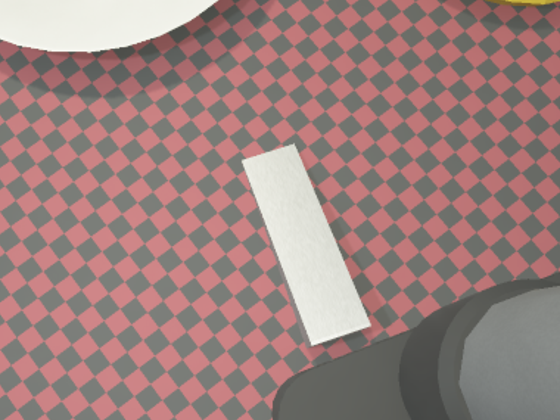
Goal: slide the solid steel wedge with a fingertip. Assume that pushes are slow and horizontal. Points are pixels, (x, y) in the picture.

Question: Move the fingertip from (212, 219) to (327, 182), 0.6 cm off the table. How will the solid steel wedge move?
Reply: It slides, and turns clockwise by about 35° (seen from above).
